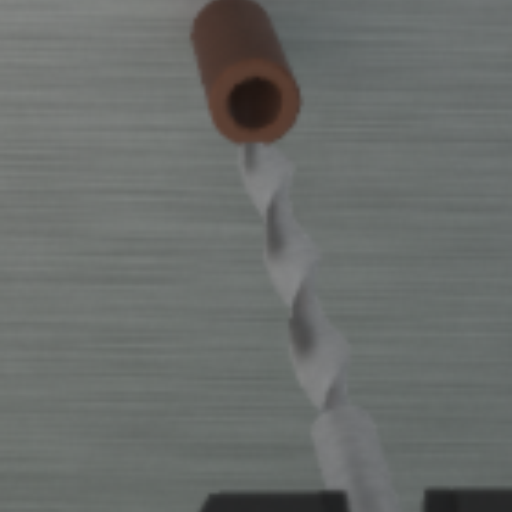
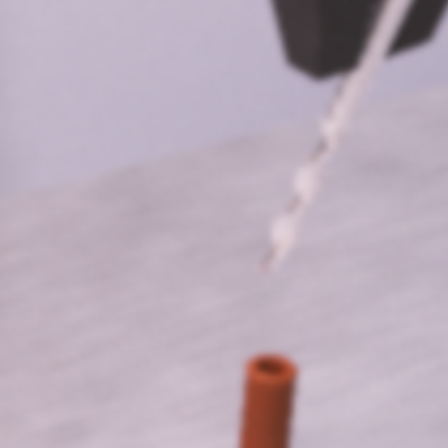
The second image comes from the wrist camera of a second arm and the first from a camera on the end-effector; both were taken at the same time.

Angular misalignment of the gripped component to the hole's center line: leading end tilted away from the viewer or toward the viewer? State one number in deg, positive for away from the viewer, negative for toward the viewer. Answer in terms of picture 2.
10
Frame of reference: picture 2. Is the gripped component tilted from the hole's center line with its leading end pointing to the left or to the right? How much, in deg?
left, 15 deg
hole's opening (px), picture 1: (255, 104)
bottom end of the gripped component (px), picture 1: (262, 153)
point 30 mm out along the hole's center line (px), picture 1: (296, 226)
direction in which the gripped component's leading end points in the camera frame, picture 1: [-0.13, -0.60, 0.79]
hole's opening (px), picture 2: (272, 366)
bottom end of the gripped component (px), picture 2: (268, 269)
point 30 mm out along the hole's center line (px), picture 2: (288, 206)
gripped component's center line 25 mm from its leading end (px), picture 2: (323, 152)
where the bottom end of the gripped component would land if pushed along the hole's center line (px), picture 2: (259, 363)
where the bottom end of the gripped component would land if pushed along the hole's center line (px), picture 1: (241, 87)
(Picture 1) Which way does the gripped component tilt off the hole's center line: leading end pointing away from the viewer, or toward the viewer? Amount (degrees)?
toward, 18 deg
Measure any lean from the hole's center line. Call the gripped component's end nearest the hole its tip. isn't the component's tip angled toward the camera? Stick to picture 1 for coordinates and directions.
yes
